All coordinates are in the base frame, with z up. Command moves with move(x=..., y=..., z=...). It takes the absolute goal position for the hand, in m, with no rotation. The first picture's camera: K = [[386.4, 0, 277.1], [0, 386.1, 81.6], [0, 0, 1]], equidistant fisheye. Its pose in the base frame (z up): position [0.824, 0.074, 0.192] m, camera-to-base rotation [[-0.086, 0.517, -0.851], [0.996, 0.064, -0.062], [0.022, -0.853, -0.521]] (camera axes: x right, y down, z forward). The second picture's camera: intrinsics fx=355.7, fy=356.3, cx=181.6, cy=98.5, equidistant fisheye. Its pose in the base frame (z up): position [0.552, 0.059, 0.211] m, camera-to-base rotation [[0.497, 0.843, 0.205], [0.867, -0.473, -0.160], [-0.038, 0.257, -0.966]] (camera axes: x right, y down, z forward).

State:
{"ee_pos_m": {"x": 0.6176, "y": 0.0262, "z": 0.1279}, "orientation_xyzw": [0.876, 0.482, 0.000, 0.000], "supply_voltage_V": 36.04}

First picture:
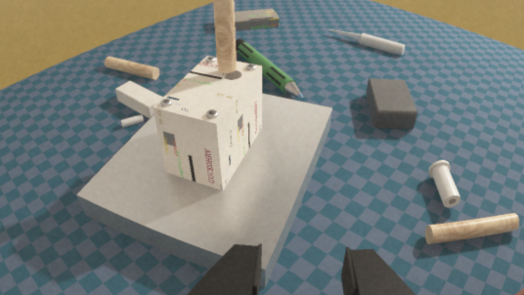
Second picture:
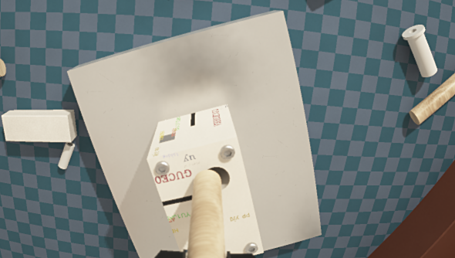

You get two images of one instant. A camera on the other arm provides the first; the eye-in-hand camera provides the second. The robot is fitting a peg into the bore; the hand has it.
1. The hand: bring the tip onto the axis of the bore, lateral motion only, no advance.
move(x=0.6197, y=0.0296, z=0.1279)

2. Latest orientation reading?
[0.876, 0.482, 0.000, 0.000]
